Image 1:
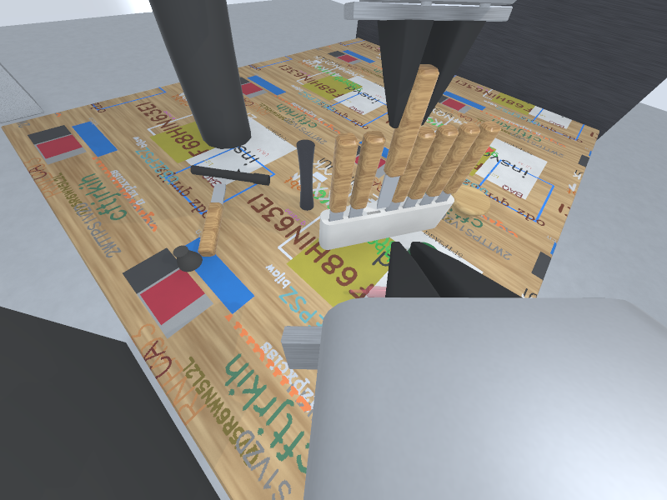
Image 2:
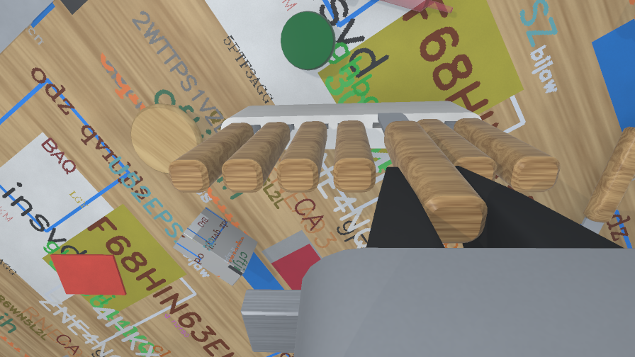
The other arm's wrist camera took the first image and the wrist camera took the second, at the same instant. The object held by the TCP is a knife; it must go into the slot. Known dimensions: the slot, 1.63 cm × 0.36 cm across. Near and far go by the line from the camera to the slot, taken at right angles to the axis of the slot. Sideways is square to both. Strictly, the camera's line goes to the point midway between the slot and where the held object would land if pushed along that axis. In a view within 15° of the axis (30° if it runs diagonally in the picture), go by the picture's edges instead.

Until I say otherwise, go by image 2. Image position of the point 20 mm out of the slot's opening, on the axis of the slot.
(389, 132)

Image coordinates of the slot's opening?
(385, 125)

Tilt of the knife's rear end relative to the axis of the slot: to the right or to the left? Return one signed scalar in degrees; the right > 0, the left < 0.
1

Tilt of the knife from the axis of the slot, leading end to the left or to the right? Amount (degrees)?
Left, 1°

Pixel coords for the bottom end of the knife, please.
(389, 113)

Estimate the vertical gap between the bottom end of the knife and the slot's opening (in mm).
18.7 mm

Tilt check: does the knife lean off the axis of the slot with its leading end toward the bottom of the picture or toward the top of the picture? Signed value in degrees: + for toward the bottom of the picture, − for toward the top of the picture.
-3

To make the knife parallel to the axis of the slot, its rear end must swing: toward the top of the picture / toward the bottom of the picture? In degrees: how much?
Up, 3°

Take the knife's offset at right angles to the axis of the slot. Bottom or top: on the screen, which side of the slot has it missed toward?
top

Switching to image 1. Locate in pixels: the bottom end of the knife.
(382, 207)

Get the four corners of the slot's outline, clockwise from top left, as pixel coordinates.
(366, 212), (379, 210), (381, 212), (367, 214)

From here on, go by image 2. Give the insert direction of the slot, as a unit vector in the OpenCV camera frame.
[0.08, -0.37, 0.93]

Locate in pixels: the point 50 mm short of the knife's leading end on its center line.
(405, 141)

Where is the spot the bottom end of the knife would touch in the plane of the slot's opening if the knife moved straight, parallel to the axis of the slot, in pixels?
(385, 108)

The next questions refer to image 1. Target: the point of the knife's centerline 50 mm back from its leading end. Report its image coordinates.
(396, 163)

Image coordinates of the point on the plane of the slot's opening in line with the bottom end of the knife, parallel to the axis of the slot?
(377, 219)

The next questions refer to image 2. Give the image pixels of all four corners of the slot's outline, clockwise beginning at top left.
(372, 122), (398, 122), (398, 127), (372, 128)

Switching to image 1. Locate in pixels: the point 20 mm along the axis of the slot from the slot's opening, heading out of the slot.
(378, 199)

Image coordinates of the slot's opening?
(373, 212)
